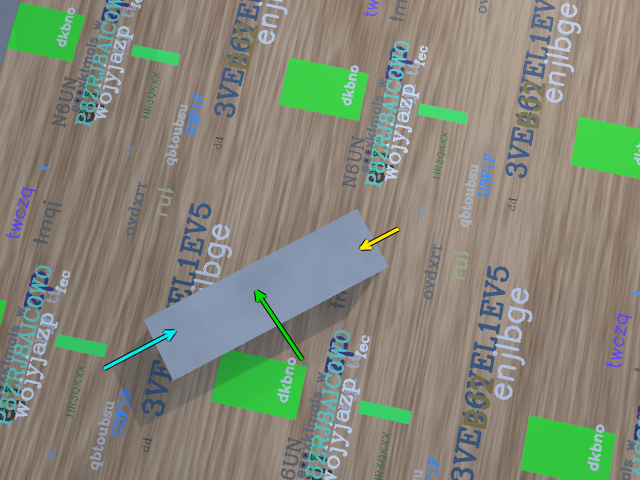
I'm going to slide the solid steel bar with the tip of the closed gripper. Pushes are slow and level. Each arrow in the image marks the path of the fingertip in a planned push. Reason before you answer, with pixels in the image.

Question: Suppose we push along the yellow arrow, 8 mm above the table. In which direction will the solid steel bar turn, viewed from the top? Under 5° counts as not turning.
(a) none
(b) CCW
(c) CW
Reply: Center of mass: (269, 292)
Path: (397, 229) to (361, 248)
Looking along the push, its line passes 2 mm left of the center of mass.
That leaves almost no lever to turn it.
Answer: a
